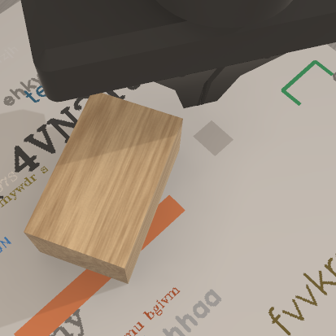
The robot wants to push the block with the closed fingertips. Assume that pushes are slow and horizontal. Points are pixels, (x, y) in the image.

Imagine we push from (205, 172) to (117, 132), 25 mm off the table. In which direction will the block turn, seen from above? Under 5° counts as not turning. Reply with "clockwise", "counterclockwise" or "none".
counterclockwise
